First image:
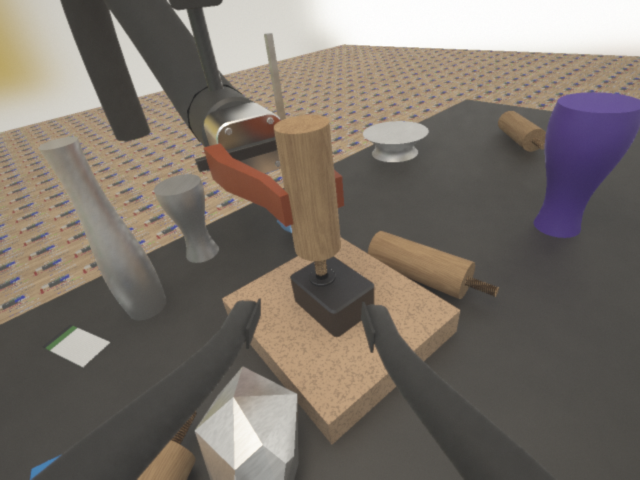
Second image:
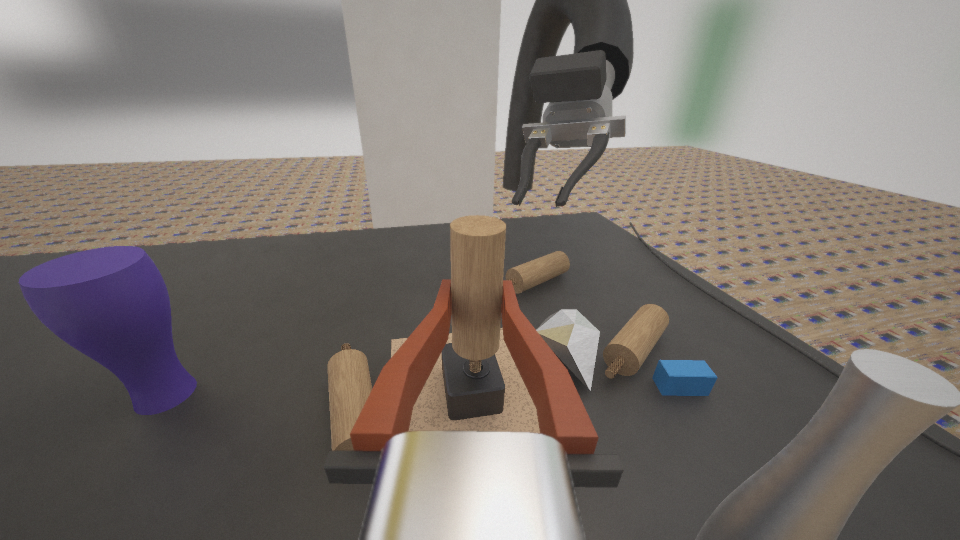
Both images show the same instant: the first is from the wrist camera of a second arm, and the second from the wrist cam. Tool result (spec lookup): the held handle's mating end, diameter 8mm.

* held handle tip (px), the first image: (321, 271)
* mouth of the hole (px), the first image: (322, 275)
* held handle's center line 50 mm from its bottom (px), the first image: (312, 208)
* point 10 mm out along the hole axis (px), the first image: (320, 264)
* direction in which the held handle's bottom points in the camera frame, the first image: [0.10, 0.81, 0.58]
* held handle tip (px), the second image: (475, 368)
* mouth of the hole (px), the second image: (476, 367)
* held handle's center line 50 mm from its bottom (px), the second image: (476, 306)
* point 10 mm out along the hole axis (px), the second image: (476, 355)
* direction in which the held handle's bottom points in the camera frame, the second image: [-0.02, 0.87, 0.49]
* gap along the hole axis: 1 mm
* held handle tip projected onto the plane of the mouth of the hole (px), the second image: (475, 369)
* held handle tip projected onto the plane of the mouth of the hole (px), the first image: (321, 272)
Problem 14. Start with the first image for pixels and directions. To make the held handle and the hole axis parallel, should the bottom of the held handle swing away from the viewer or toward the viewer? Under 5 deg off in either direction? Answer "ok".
ok
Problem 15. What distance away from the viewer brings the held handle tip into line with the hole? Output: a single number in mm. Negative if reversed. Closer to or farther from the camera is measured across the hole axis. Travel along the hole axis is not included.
-3
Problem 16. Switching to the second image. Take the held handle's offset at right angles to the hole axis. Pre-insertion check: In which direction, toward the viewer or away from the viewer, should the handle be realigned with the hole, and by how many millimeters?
Away from the viewer, 2 mm
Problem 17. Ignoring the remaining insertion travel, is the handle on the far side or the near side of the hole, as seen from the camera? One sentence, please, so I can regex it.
It is on the near side.
